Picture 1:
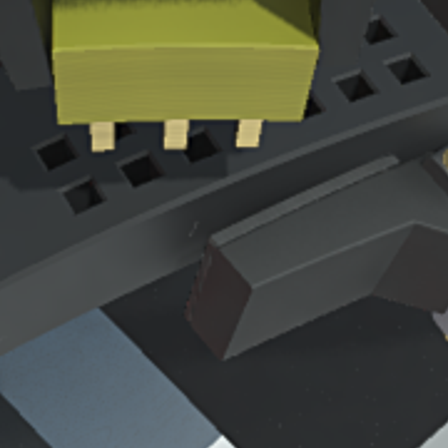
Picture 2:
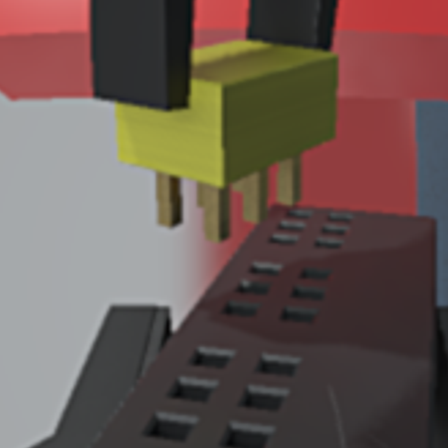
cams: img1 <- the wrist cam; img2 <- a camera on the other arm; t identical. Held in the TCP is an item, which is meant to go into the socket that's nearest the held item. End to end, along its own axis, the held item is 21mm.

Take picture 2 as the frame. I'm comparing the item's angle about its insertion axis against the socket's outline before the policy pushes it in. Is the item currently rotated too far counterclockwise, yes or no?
No.
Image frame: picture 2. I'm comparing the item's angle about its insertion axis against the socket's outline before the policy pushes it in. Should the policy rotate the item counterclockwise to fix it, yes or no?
Yes.
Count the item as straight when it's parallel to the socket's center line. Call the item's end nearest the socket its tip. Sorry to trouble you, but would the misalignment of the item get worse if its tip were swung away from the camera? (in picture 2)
Yes
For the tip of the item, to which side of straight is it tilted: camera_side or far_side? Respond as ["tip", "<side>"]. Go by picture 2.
["tip", "far_side"]
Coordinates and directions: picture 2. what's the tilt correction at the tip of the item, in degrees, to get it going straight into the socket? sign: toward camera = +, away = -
+6°
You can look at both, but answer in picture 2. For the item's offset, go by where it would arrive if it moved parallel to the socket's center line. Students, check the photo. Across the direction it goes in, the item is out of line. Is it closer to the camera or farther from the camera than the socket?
Closer
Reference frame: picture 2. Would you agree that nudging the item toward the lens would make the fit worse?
Yes
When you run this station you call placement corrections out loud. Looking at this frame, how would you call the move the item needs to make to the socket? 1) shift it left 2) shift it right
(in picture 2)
2
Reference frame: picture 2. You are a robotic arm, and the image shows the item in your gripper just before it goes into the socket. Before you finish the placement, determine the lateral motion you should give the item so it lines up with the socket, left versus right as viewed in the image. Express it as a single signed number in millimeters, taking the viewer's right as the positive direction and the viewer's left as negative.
+7.1 mm
